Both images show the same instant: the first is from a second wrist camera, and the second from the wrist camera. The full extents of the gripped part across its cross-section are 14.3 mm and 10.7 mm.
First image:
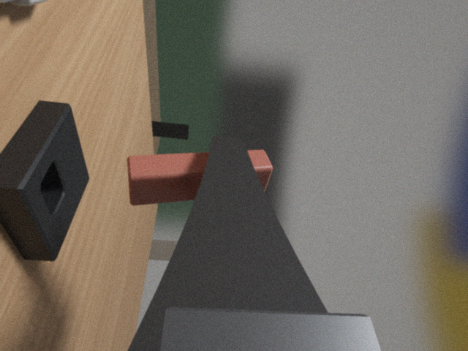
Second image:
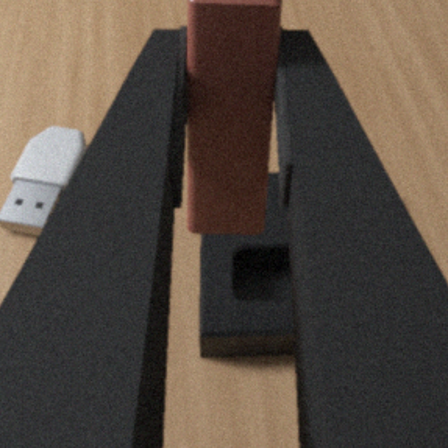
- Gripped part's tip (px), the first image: (128, 181)
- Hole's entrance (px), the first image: (54, 188)
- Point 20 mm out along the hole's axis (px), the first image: (114, 193)
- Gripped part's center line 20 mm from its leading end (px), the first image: (189, 177)
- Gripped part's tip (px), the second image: (225, 217)
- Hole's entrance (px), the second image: (271, 271)
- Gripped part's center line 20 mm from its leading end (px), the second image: (229, 131)
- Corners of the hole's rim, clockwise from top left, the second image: (233, 247), (305, 245), (310, 297), (235, 299)
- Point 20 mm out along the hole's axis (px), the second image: (275, 222)
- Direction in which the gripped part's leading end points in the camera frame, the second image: [-0.05, 0.86, 0.51]
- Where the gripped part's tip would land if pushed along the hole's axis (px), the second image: (226, 283)
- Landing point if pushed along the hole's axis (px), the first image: (42, 174)

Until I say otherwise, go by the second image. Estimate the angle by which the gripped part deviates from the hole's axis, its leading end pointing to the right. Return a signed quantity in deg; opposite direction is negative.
-1

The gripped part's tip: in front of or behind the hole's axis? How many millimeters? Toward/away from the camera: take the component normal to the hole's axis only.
3 mm in front

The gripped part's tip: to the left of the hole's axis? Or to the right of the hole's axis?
Left

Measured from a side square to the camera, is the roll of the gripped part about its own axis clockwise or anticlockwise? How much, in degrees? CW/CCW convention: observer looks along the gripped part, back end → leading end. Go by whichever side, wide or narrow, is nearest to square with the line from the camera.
1° anticlockwise

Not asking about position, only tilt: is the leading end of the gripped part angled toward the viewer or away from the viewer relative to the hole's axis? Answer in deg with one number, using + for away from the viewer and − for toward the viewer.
-15

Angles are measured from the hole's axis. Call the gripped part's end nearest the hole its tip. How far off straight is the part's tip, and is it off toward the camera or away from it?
15°, toward the camera

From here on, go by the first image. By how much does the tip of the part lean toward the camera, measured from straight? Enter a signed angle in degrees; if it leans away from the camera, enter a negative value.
11°
